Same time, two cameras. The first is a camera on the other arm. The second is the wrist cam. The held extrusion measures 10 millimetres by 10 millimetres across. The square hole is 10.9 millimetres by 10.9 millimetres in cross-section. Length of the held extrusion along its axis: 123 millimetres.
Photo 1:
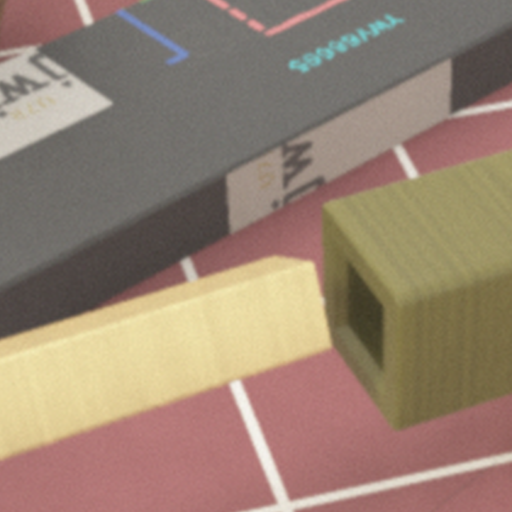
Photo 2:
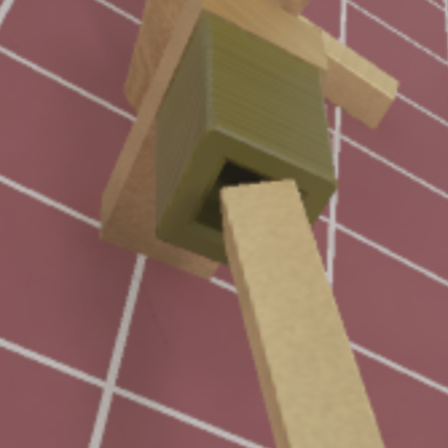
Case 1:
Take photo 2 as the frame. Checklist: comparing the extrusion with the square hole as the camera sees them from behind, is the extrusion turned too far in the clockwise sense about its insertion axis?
No

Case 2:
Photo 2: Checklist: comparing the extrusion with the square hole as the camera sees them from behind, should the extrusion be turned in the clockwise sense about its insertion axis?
Yes

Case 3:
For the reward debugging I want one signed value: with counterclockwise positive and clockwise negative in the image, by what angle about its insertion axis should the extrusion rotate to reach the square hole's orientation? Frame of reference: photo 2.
-29°

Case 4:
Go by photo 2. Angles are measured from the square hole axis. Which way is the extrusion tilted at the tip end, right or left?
Left

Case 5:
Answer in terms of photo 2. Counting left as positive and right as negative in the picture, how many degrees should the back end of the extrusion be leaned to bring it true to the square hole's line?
7°

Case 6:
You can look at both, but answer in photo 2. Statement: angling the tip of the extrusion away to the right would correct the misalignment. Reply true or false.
true

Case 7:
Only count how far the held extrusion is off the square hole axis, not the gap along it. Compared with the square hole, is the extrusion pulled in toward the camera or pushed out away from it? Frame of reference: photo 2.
Pulled in

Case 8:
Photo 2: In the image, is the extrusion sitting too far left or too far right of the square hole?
Right
